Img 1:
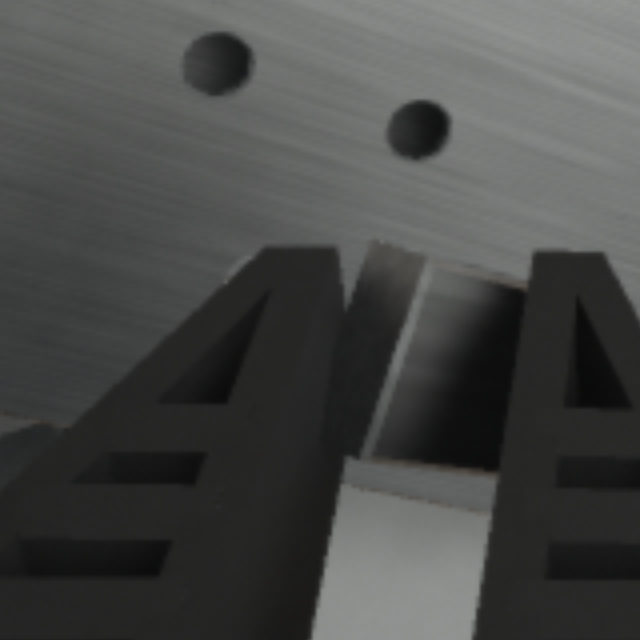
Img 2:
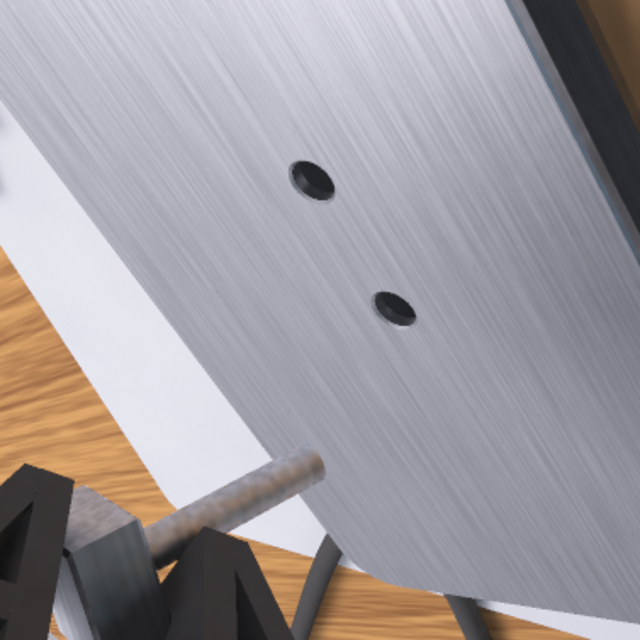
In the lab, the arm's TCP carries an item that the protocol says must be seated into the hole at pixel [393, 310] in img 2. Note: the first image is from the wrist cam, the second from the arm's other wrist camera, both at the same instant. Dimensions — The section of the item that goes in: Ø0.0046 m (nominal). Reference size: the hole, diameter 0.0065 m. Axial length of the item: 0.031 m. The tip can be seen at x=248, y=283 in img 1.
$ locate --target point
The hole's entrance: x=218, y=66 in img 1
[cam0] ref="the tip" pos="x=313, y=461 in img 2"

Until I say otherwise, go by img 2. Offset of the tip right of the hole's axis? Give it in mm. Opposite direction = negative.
2.4
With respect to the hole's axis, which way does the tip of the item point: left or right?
right
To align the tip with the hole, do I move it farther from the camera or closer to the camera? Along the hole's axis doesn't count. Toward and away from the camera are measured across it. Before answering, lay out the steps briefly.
Img 2: tip at x=313, y=461, hole at x=393, y=310
Img 1: tip at x=248, y=283, hole at x=218, y=66
Let g be the gap along the axis, d the offset away from img 2's camera, and s the offset to the right in img 2
s ≈ 2.4 mm
In img 2 it looks 19.2 mm out along the axis: 0.81 g + 0.58 d - 0.01 s = 19.2
In img 1 it looks 18.3 mm out along the axis: 0.26 g - 0.97 d - 0.05 s = 18.3
Solving: g = 31.3 mm, d = -10.6 mm
=> farther
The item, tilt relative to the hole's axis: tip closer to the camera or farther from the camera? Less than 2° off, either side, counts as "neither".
neither
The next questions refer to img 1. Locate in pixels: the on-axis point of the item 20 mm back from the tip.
x=386, y=338
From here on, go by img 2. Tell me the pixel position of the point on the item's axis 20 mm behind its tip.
x=157, y=545
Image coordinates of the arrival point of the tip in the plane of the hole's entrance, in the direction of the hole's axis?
x=435, y=281
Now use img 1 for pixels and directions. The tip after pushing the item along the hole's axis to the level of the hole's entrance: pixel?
x=219, y=169
